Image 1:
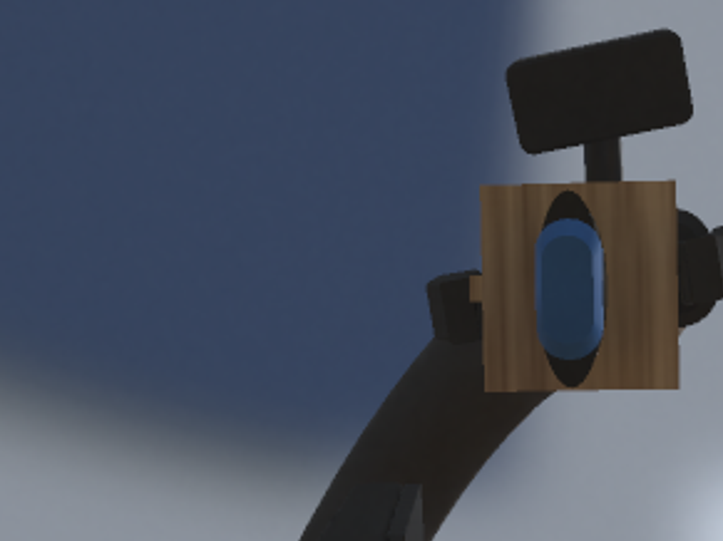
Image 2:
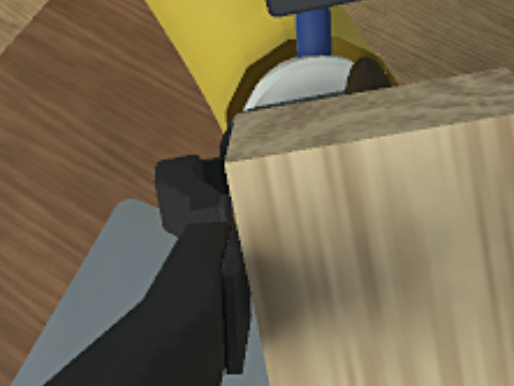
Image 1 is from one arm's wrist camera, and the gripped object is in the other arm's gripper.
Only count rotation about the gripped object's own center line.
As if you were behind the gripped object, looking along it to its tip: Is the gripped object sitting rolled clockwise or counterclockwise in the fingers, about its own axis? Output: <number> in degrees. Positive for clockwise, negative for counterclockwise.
-9
